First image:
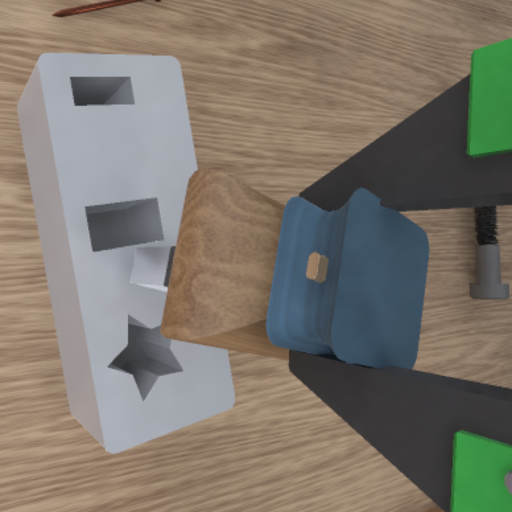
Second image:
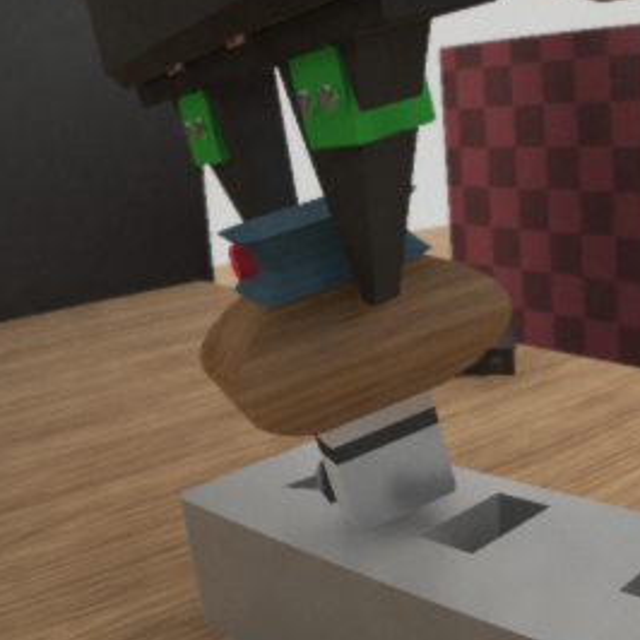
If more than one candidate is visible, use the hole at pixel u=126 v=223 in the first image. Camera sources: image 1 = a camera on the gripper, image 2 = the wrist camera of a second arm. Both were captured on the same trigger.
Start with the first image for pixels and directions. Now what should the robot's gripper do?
Swing the gripped component's tail end 4° up in the image and 10° towards the camera, pivoting on its leading end. Twist it 23° counterclockwise, as seen from its tail end. Move the gripped component 0.0180 m up in the image and 0.0086 m towards the camera. Then push it straight in.

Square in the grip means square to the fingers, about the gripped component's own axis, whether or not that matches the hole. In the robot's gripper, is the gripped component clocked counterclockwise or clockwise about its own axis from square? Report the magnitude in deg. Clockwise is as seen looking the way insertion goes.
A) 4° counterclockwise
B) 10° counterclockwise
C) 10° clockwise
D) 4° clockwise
C
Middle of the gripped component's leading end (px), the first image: (159, 272)
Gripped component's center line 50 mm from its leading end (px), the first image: (300, 281)
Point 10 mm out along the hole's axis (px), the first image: (139, 219)
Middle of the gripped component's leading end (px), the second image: (399, 503)
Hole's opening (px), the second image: (486, 521)
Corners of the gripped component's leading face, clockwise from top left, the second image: (344, 515), (433, 476), (454, 491), (362, 533)
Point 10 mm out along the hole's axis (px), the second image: (483, 478)
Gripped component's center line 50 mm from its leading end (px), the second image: (336, 292)
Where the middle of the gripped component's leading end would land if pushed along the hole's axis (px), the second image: (400, 514)
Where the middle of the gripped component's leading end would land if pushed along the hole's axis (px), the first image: (155, 272)
